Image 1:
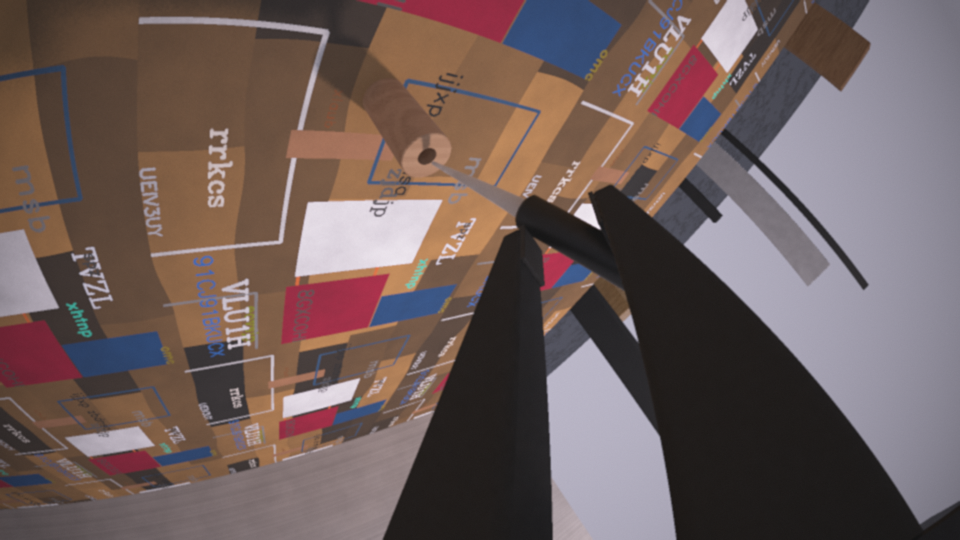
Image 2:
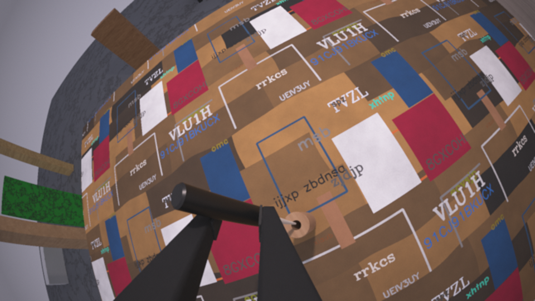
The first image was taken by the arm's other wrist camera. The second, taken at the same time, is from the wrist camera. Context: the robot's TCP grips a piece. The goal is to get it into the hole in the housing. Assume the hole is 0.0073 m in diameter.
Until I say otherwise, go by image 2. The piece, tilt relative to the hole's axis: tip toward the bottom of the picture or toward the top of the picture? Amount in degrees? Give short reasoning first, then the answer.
Tip at (295, 223)
50 mm back along its center line: (245, 213)
If it were straight, that would be at (275, 228)
The difference has a component of 13.8 px toward the top of the picture
At about 1.99 px/mm, that's 13.8 / 1.99 = 6.9 mm
Its back end leans asin(6.9 / 50) = 8° that way, so its tip points toward the bottom of the picture
Answer: Down, 8 deg

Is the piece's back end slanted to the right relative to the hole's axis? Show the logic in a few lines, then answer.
Tip at (295, 223)
50 mm back along its center line: (245, 213)
If it were straight, that would be at (275, 228)
The difference has a component of 32.1 px to the left
At about 1.9 px/mm, that's 32.1 / 1.9 = 16.9 mm
Its back end leans asin(16.9 / 50) = 20° that way, so its tip points to the right
Answer: No

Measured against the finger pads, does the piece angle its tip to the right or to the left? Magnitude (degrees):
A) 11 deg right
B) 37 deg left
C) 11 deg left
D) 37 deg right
D

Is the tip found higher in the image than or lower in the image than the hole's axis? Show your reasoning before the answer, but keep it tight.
Tip at (295, 223), hole at (296, 225)
Gap along the axis ≈ 3.1 mm
Pushed straight in, it lands at (296, 223)
Its miss has a component of 1.6 px toward the top of the picture
Scale that way ≈ 1.38 px/mm
Offset = 1.6 / 1.38 = 1.2 mm
Answer: Higher
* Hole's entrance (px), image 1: (427, 156)
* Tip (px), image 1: (432, 162)
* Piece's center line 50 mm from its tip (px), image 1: (555, 227)
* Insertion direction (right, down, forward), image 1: [-0.50, -0.74, 0.44]
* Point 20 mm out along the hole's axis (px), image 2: (290, 226)
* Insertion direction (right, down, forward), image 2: [0.30, 0.28, 0.91]
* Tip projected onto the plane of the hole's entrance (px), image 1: (429, 157)

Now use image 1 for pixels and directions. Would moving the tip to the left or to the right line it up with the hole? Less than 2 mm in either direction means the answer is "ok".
ok

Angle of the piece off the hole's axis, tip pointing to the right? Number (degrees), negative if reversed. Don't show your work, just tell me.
-21

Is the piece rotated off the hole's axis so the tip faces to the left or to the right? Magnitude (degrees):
Left, 21 deg
